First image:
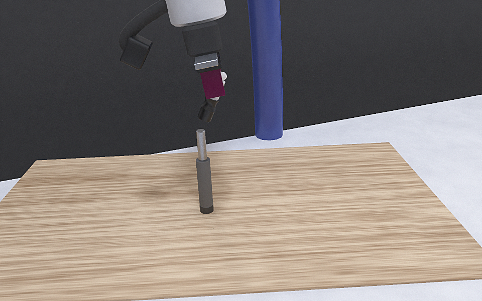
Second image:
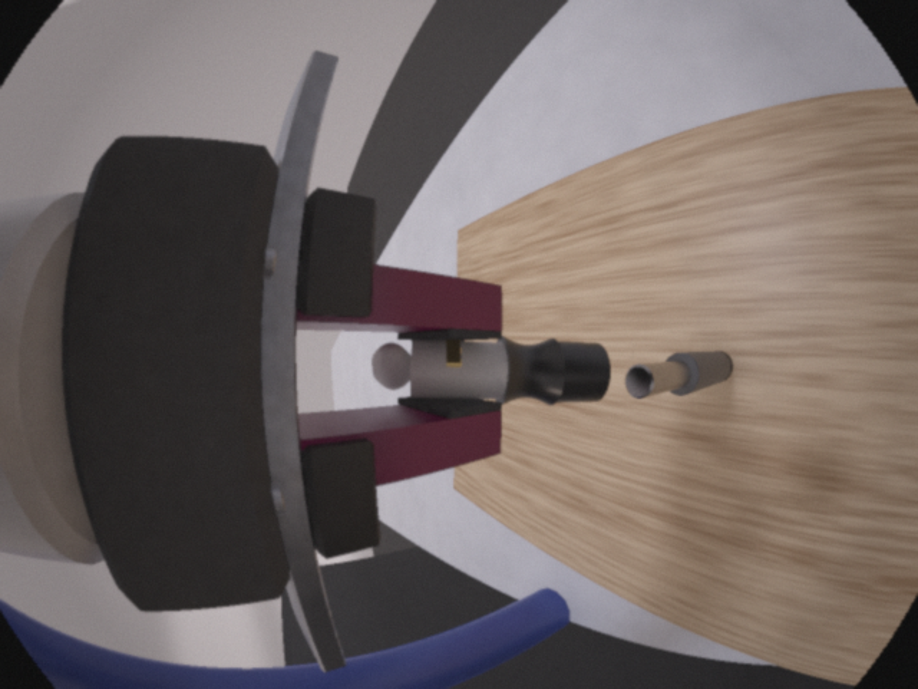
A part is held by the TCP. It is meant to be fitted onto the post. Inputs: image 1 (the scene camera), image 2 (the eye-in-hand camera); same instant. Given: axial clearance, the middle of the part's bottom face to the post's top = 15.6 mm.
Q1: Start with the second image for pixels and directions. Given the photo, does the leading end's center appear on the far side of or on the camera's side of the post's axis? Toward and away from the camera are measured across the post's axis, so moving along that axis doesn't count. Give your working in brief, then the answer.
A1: The second image: leading end at [595, 372], post at [638, 381]
The first image: leading end at [204, 118], post at [200, 130]
Let g be the gap along the axis, d the offset away from the second image's camera, and s the offset downward in the second image
s ≈ -4.2 mm
In the second image it looks 11.4 mm out along the axis: 0.47 g + 0.88 d + 0.04 s = 11.4
In the first image it looks 13.2 mm out along the axis: 0.93 g + 0.04 d + 0.36 s = 13.2
Solving: g = 15.6 mm, d = 4.8 mm
So: Far side
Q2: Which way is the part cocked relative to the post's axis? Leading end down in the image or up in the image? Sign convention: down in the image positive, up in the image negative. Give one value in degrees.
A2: +6
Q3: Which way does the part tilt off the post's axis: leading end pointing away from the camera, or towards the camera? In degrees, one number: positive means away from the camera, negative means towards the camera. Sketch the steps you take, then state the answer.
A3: If it were straight, the part would be seen about 35° from end-on
It's seen about 59° from end-on
Its rear end leans 59 - 35 = 24° away from the camera, so its leading end points towards the camera
So: -24
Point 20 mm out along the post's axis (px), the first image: [199, 114]
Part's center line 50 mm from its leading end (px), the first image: [219, 79]
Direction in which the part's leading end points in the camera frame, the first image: [-0.38, 0.84, 0.38]
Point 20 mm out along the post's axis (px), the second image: [602, 387]
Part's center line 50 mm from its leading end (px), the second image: [409, 368]
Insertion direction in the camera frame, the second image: [0.87, 0.00, 0.50]
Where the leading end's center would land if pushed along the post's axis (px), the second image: [623, 369]
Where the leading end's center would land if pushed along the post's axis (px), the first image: [205, 131]
